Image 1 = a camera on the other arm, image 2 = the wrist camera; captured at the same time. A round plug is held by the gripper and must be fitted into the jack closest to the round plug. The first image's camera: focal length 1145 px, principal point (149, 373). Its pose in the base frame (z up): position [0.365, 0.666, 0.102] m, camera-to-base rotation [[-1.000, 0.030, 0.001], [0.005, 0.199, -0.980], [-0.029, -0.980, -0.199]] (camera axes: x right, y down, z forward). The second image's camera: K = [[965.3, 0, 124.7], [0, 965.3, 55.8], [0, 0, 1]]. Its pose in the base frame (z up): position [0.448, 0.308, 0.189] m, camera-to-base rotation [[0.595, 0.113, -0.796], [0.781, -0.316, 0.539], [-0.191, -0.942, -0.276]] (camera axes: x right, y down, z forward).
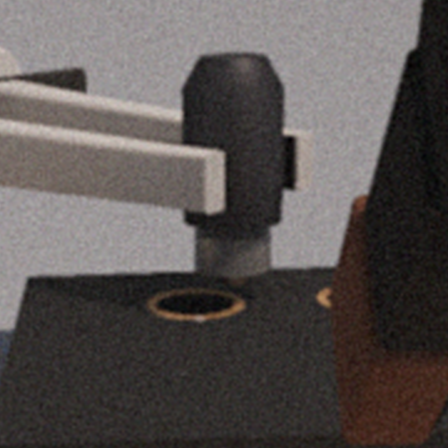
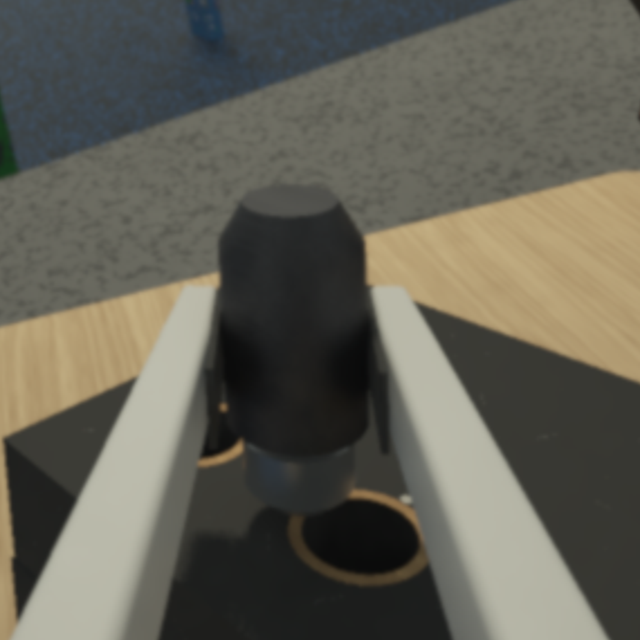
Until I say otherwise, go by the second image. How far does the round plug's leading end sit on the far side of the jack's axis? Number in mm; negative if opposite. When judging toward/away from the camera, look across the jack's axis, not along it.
3.1
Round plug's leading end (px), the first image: (232, 277)
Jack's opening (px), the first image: (195, 303)
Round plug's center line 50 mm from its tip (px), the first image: (232, 60)
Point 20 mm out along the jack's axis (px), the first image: (194, 220)
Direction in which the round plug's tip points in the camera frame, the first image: [0.02, 0.93, 0.36]
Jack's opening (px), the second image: (359, 534)
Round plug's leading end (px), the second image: (299, 491)
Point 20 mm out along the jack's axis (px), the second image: (357, 422)
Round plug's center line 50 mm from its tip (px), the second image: (289, 206)
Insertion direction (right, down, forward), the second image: [0.06, 0.98, 0.18]
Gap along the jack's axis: 5.0 mm
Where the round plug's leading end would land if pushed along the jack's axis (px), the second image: (300, 518)
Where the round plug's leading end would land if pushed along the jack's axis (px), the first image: (232, 297)
